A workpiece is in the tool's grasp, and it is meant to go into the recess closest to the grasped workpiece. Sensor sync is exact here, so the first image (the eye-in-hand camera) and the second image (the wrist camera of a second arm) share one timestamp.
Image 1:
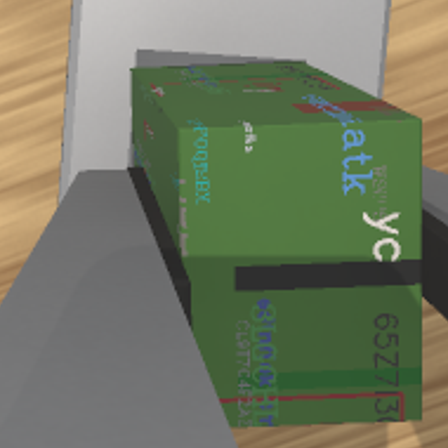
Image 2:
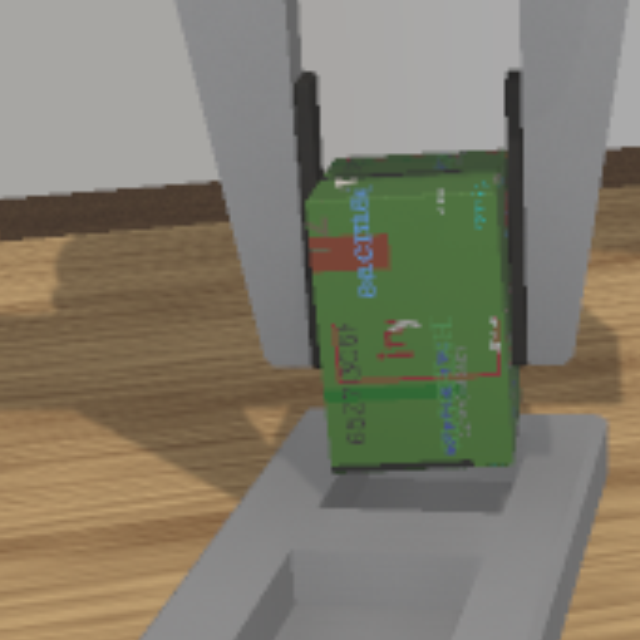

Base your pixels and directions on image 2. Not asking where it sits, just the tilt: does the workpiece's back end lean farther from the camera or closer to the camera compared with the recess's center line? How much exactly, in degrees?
1.9 deg farther

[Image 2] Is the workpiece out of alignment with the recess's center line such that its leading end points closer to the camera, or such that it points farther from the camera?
Closer

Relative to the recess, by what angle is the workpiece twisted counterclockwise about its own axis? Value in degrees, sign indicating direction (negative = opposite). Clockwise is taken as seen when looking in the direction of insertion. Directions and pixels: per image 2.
6.1

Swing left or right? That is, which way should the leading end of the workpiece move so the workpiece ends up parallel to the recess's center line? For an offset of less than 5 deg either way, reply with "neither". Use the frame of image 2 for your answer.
neither

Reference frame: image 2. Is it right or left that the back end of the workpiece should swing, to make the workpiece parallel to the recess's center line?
Right

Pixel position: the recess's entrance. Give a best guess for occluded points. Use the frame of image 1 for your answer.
[212, 161]

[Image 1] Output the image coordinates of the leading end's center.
[217, 172]

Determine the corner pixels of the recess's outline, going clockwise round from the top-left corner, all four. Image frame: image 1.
[136, 48], [306, 60], [287, 273], [120, 260]

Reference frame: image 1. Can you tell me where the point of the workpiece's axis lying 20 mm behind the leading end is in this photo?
[254, 217]

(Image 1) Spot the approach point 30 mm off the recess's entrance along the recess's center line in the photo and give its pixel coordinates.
[258, 223]

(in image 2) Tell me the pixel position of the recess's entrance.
[430, 469]

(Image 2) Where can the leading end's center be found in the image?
[431, 434]

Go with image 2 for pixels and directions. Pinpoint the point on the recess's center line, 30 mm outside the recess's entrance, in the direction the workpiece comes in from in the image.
[422, 270]

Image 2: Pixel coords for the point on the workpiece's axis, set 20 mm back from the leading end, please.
[420, 301]

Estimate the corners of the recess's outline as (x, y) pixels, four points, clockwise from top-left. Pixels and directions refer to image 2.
[367, 429], [534, 433], [502, 513], [317, 507]

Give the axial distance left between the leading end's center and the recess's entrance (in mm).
5.3

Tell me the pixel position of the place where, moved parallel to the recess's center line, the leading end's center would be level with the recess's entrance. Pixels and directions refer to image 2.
[432, 468]

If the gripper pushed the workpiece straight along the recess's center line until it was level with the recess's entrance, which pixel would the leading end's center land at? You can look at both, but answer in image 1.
[210, 163]

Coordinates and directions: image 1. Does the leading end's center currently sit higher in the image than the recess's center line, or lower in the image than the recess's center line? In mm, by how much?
0.3 mm lower
